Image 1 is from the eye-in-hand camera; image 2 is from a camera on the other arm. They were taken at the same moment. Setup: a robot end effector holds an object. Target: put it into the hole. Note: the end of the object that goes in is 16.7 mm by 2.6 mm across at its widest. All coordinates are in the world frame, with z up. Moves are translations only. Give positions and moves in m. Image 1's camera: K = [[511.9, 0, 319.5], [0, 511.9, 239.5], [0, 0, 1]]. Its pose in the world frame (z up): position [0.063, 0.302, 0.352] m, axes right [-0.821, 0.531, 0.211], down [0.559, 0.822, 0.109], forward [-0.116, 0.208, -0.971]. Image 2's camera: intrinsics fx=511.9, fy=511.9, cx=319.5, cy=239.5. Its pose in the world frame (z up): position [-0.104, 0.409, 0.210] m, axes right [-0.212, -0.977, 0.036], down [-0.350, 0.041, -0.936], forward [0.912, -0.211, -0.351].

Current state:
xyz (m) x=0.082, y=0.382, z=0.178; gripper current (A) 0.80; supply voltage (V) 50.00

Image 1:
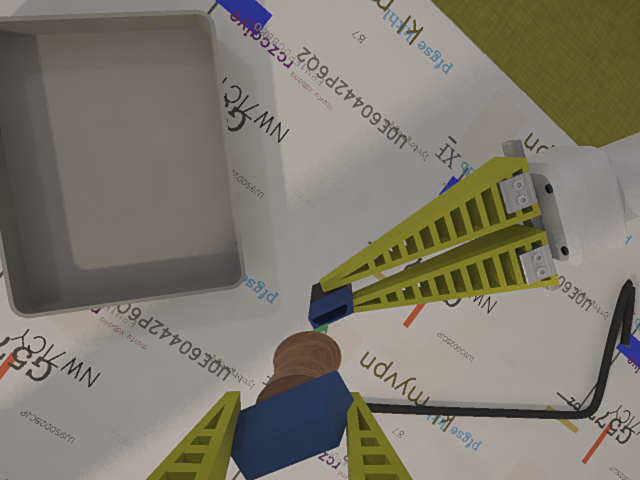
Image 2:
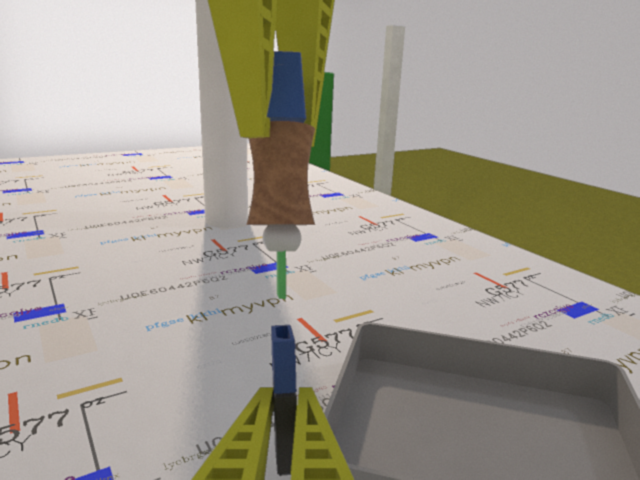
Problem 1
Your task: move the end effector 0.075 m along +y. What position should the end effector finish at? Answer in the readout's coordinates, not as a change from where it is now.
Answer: x=0.082, y=0.457, z=0.178
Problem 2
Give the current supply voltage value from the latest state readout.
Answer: 50.00 V
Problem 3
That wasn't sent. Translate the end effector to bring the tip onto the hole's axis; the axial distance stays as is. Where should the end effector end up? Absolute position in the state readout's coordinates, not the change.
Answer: x=0.074, y=0.383, z=0.180
